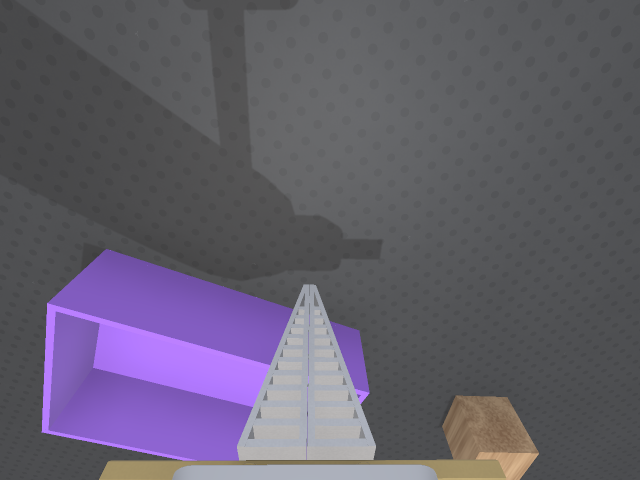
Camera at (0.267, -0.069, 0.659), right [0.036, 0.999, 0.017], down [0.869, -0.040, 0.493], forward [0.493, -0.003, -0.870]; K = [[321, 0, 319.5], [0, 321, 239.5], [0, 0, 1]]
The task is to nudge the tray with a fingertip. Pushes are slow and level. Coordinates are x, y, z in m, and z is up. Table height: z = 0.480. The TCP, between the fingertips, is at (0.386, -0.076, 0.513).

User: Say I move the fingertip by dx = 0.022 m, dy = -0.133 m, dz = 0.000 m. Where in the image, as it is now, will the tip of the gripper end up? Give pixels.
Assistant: (94, 330)

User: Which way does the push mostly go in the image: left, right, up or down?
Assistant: left

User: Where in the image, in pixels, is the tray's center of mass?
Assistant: (214, 368)

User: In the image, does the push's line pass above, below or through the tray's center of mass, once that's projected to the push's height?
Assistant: Above it

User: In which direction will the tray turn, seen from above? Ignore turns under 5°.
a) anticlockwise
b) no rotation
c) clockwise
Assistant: a

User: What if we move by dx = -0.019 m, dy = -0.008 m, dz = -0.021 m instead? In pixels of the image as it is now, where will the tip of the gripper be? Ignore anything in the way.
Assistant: (295, 247)

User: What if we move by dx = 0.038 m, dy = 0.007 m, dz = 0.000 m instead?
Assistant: (323, 340)

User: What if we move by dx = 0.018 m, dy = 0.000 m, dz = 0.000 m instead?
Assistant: (310, 317)

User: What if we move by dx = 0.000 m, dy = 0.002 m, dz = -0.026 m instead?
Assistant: (313, 267)

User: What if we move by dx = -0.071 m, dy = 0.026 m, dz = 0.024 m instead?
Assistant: (363, 192)

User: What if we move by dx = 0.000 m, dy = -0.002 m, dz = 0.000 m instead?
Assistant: (306, 294)

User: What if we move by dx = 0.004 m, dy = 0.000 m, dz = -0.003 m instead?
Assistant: (309, 296)
